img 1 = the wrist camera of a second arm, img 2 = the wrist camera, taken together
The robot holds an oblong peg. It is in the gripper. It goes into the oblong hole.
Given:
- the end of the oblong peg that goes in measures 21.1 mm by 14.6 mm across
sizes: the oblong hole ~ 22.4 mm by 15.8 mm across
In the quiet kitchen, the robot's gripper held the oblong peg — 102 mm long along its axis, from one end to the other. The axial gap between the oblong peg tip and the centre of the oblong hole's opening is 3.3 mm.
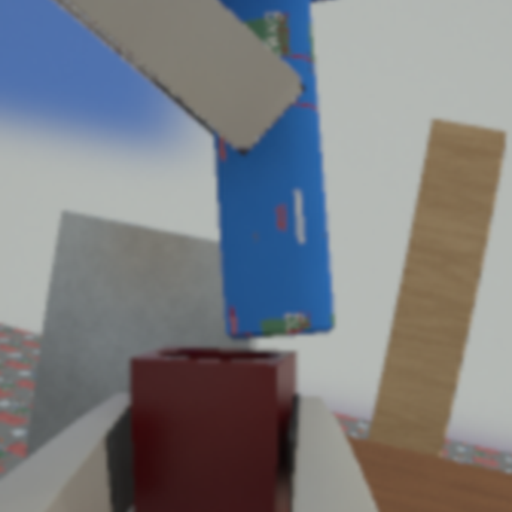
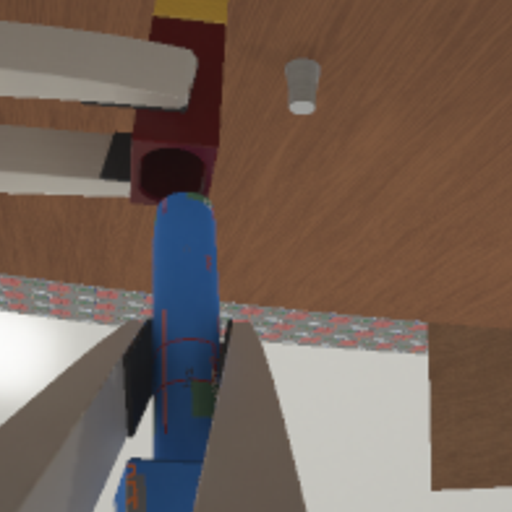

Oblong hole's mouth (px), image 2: (171, 177)
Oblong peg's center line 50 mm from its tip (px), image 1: (263, 81)
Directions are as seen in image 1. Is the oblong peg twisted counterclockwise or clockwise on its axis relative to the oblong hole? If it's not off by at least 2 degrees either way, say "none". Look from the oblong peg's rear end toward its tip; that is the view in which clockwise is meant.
Clockwise
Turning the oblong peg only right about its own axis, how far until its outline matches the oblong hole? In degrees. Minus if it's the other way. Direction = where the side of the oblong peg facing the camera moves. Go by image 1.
+7
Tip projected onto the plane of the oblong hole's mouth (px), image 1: (280, 353)
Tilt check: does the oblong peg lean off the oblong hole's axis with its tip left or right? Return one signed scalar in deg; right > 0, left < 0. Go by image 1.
+5
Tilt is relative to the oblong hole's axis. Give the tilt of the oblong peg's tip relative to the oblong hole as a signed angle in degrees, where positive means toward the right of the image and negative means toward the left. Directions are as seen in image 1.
+5°
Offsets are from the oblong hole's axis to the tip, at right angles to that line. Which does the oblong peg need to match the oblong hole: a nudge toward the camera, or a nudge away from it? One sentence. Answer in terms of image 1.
It needs a nudge toward the camera.
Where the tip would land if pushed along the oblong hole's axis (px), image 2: (184, 204)
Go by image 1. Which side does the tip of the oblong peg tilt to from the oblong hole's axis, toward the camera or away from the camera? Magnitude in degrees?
Toward, 5 degrees
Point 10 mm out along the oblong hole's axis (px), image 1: (217, 300)
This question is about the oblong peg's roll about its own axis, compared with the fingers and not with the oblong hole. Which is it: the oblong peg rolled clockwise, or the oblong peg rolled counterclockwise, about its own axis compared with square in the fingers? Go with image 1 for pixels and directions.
Clockwise
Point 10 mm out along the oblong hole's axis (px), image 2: (167, 210)
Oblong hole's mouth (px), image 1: (217, 353)
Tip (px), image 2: (183, 214)
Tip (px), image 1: (280, 336)
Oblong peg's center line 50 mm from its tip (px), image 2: (187, 390)
